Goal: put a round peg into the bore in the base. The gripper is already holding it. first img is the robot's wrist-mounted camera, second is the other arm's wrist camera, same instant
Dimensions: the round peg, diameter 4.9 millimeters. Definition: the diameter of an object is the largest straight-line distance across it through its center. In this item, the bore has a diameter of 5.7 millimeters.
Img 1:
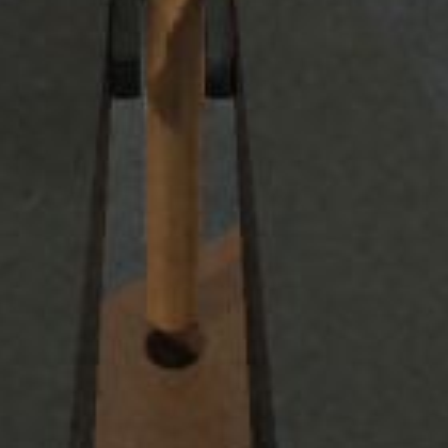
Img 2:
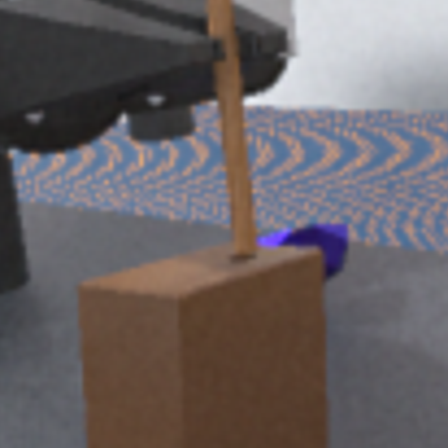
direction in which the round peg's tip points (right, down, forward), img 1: [0.00, 0.86, 0.51]
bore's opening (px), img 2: (242, 257)
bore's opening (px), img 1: (174, 343)
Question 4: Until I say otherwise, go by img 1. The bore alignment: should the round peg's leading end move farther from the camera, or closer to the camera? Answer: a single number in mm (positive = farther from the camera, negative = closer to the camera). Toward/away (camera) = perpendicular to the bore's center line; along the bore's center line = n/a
-2.2
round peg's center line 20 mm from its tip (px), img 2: (235, 152)
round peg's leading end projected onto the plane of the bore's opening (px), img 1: (173, 325)
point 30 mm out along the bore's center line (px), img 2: (236, 107)
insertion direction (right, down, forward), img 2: [0.04, 0.98, 0.18]
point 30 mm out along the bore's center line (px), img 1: (148, 98)
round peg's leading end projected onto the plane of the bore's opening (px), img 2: (246, 259)
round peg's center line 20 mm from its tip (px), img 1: (172, 157)
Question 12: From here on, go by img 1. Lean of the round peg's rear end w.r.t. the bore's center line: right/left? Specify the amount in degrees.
4.4° right
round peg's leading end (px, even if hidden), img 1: (172, 315)
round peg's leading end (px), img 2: (246, 252)
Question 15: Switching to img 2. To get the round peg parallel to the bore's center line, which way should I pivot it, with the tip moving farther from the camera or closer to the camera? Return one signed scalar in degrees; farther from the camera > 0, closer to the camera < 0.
-1.7
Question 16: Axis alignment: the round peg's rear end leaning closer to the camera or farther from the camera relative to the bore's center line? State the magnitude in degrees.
1.7° closer
